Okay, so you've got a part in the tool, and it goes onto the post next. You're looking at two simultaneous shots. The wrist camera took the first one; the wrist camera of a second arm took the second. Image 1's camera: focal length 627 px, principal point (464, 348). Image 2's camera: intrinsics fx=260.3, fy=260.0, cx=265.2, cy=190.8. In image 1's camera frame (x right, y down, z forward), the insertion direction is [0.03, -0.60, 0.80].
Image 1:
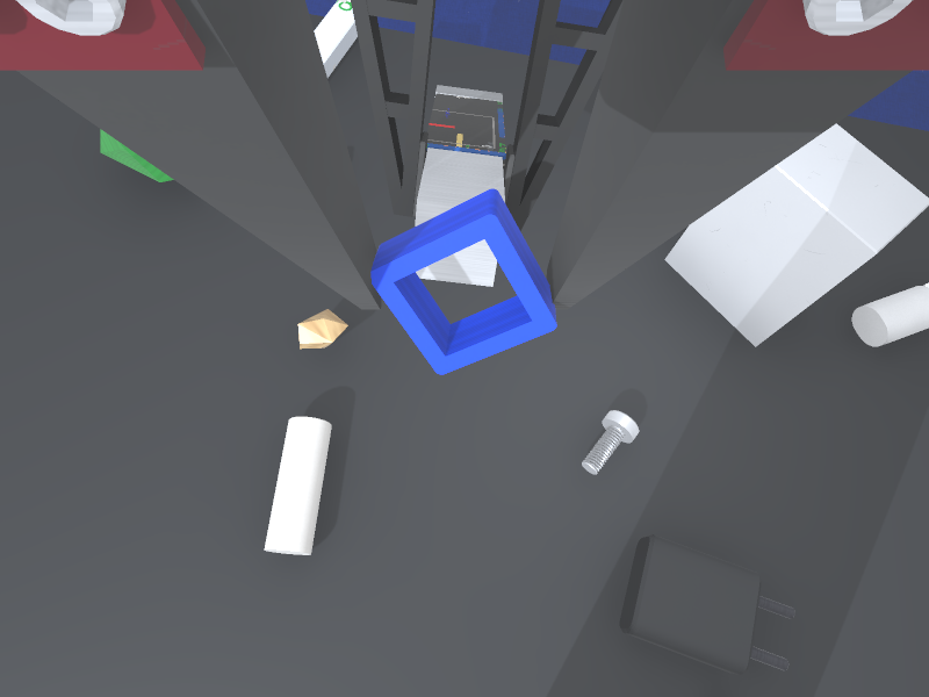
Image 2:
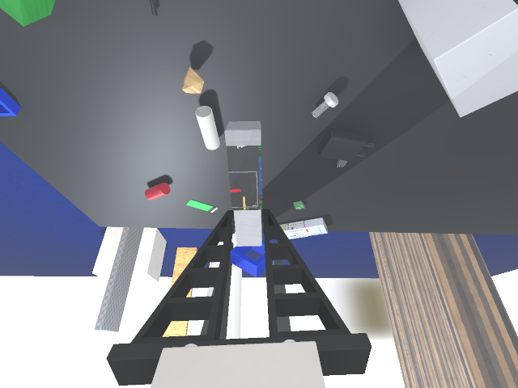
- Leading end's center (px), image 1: (467, 271)
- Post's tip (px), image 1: (456, 245)
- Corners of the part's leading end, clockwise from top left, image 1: (376, 245), (495, 185), (556, 296), (444, 343)
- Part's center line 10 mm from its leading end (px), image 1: (464, 297)
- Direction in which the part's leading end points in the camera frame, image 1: [0.07, -0.59, 0.80]
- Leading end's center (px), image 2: (253, 248)
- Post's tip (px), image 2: (249, 238)
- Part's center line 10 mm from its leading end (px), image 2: (253, 258)
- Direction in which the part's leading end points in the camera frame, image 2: [0.03, -0.88, -0.48]
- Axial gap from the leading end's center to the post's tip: 1.06 cm
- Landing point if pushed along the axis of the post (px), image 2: (253, 238)
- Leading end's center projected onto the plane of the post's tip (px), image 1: (468, 246)
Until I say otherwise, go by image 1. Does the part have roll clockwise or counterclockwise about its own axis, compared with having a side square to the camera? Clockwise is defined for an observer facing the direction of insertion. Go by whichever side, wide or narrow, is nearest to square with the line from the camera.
Counterclockwise
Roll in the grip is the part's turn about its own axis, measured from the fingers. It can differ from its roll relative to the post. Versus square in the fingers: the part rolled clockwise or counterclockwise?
Counterclockwise
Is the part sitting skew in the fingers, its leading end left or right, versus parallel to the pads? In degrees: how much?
4 degrees right
